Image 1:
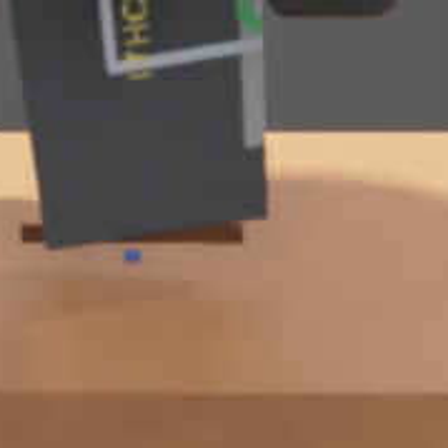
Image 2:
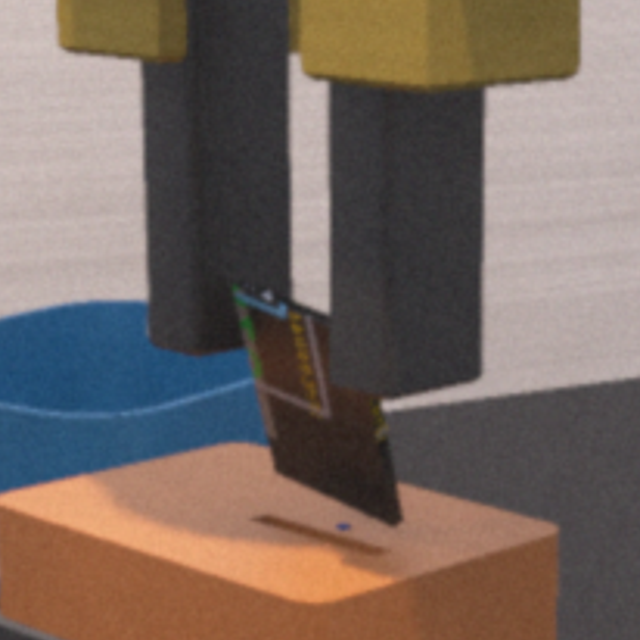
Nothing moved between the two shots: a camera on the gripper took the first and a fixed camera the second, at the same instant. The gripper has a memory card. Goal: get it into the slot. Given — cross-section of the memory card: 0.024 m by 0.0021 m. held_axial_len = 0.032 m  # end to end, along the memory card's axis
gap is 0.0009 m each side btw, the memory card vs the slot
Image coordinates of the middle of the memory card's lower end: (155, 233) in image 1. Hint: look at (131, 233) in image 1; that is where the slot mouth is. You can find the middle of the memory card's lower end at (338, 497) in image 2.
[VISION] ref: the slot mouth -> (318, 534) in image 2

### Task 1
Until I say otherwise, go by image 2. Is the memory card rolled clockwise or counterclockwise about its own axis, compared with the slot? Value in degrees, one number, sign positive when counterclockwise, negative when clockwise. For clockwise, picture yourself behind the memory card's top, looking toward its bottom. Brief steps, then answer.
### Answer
Across its bottom, its midline runs from (333, 501) to (343, 493)
Matched to the slot, that would run from (333, 501) to (343, 493)
So it's rolled about 0°
Final answer: 0
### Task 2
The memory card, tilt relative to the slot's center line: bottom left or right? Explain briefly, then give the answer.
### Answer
Bottom at (338, 497)
30 mm back along its center line: (301, 319)
If it were straight, that would be at (337, 287)
The difference has a component of 35.7 px left
At about 7.36 px/mm, that's 35.7 / 7.36 = 4.9 mm
Its top leans asin(4.9 / 30) = 9° that way, so its bottom points right
Final answer: Right
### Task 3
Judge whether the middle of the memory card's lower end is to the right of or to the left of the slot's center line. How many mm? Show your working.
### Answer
Bottom at (338, 497), slot at (318, 534)
Gap along the axis ≈ 3.8 mm
Pushed straight in, it lands at (338, 523)
Its miss has a component of 19.9 px right
Scale that way ≈ 7.09 px/mm
Offset = 19.9 / 7.09 = 2.8 mm
Final answer: Right, 2.8 mm
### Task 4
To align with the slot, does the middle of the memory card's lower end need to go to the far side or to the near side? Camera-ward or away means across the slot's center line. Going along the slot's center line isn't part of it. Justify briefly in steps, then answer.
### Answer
Image 2: bottom at (338, 497), slot at (318, 534)
Image 1: bottom at (155, 233), slot at (131, 233)
Let g be the gap along the axis, d the offset away from image 2's camera, and s the offset to the right in image 2
s ≈ 2.8 mm
In image 2 it looks 5.3 mm out along the axis: 0.96 g + 0.28 d = 5.3
In image 1 it looks 2.6 mm across the axis (right is positive): 0.77 d - 0.64 s = 2.6
Solving: g = 3.9 mm, d = 5.7 mm
Final answer: Near side
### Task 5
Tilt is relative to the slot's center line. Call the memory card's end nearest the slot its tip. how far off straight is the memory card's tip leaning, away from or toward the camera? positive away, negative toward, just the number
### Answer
+21°
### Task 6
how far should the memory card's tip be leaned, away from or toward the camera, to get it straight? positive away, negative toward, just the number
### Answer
-21°
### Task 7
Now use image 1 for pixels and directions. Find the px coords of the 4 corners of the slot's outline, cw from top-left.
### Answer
(20, 223), (241, 224), (244, 243), (19, 242)
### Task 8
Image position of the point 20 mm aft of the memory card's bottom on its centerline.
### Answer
(135, 16)
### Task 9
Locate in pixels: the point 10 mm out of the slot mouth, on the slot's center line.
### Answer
(136, 147)
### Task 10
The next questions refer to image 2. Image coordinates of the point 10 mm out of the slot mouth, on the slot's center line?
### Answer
(318, 465)
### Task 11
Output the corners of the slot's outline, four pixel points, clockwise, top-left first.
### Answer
(247, 519), (267, 514), (393, 550), (373, 556)
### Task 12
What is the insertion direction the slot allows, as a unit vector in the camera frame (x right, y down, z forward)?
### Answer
[-0.02, 0.96, 0.28]
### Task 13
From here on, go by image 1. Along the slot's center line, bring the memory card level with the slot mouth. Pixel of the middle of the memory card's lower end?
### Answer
(153, 264)
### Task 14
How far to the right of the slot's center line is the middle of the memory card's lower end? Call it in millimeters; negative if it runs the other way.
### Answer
2.7
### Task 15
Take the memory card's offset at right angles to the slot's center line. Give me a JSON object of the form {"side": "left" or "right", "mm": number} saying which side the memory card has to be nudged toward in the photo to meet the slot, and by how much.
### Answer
{"side": "left", "mm": 2.7}
